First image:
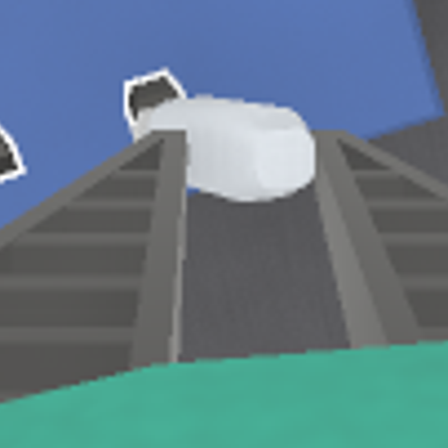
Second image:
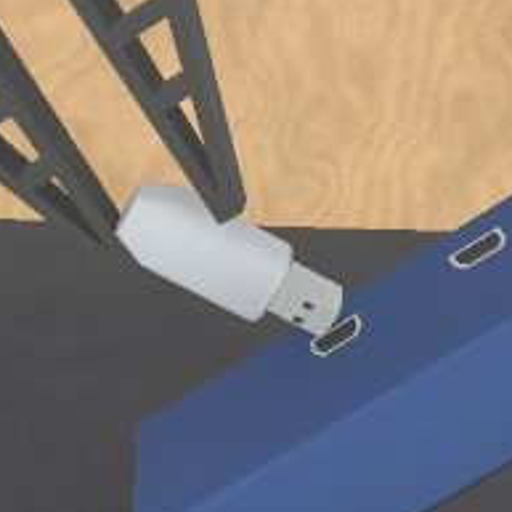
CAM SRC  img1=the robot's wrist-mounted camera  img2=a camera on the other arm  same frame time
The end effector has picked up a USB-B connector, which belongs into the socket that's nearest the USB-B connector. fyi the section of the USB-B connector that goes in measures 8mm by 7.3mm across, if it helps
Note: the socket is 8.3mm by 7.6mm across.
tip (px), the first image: [155, 130]
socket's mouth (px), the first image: [154, 103]
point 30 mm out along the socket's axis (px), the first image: [145, 161]
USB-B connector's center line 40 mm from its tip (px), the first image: [284, 158]
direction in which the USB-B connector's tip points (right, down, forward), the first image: [-0.45, -0.05, 0.89]
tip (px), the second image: [331, 315]
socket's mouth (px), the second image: [336, 336]
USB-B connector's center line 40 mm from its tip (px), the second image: [130, 209]
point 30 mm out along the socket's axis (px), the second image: [247, 192]
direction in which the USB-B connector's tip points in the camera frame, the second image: [0.86, 0.40, 0.31]
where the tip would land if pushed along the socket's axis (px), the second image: [338, 327]
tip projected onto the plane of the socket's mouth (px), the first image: [156, 126]
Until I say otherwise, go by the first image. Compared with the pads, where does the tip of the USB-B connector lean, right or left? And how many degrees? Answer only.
left, 27°
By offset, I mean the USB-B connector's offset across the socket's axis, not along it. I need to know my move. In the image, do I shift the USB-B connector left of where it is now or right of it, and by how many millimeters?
Left of it, 1 mm
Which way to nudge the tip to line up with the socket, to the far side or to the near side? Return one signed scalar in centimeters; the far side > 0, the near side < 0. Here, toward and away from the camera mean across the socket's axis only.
-0.4
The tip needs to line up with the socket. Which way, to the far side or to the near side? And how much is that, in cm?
near side, 0.4 cm
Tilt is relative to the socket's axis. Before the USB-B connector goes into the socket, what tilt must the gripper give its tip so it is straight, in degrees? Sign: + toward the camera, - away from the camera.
+15°
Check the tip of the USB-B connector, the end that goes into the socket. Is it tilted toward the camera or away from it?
Away from it
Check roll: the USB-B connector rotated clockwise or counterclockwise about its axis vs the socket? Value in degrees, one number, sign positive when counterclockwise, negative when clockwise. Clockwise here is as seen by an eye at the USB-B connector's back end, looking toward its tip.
-18
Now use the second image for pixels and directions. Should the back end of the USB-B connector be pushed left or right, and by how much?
Right, 29°
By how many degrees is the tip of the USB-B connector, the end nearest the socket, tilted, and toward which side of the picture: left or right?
29° to the right
